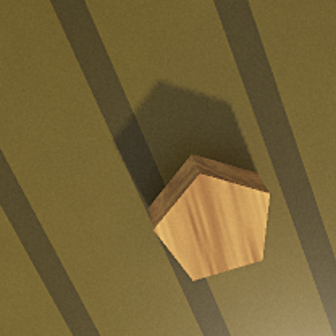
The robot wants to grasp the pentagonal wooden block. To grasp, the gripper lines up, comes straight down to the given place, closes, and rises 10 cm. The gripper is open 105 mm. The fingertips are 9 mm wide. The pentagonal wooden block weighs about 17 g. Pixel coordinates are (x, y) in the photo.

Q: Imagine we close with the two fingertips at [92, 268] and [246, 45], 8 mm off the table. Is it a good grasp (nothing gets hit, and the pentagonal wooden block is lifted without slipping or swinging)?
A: No
